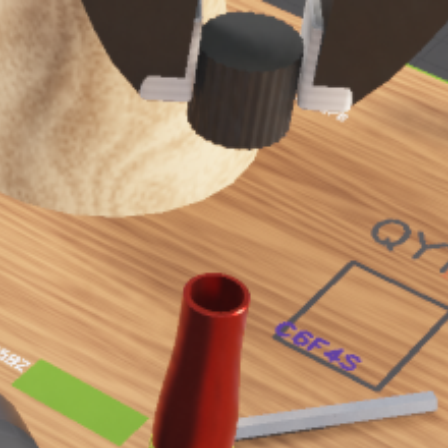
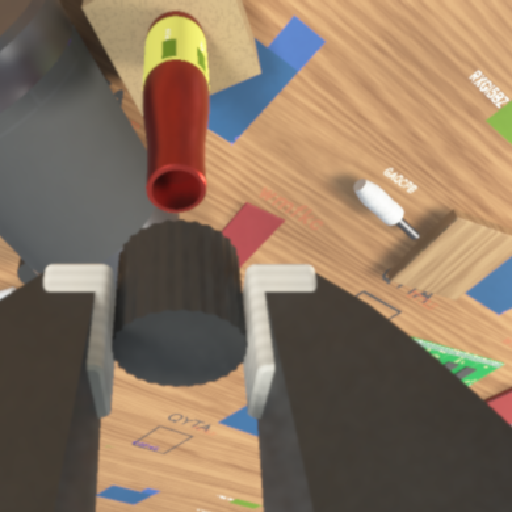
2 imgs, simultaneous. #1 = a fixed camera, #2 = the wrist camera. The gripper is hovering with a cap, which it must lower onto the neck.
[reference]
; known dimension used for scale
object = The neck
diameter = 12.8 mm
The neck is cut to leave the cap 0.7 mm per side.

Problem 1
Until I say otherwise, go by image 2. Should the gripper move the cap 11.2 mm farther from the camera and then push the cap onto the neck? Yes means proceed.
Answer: Yes. It's already straight, so go ahead.
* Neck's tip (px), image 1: (216, 293)
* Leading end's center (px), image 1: (238, 118)
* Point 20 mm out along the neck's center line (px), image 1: (230, 209)
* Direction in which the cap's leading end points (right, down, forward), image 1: [-0.03, 0.69, 0.73]
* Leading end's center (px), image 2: (178, 264)
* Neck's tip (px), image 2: (176, 190)
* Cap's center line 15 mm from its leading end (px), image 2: (179, 343)
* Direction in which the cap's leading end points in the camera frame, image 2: [0.01, -0.78, 0.62]
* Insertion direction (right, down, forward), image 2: [0.01, -0.78, 0.62]
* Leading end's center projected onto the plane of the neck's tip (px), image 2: (177, 144)
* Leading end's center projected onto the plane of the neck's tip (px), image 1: (215, 255)
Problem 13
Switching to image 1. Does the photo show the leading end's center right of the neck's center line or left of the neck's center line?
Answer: Left
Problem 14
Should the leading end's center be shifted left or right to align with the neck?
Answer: Right
